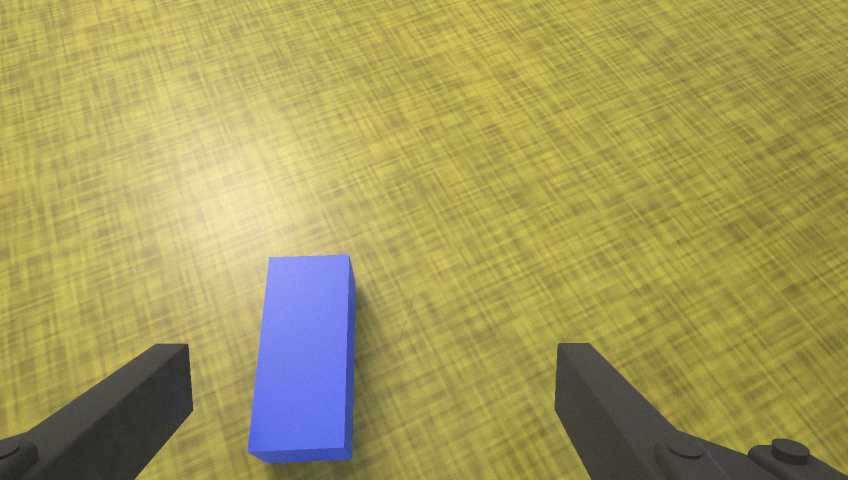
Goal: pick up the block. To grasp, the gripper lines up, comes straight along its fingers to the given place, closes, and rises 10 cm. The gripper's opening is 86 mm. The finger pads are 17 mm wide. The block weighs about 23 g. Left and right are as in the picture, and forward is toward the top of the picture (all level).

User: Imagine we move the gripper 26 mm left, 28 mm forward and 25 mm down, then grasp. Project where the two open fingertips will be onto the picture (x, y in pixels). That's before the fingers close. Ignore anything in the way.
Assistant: [154, 309] and [439, 309]

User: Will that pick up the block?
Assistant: Yes.

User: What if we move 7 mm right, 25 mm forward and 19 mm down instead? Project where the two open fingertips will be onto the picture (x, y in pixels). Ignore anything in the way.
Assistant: [256, 310] and [553, 310]
